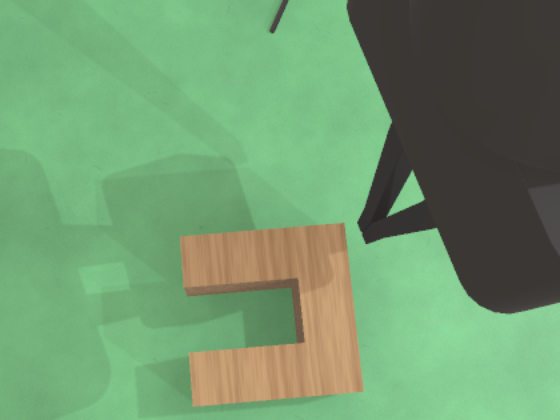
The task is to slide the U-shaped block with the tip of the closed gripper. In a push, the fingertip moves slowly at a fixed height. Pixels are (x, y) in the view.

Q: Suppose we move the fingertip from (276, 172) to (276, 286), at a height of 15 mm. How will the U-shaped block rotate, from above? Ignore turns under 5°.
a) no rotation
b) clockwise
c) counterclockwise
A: a
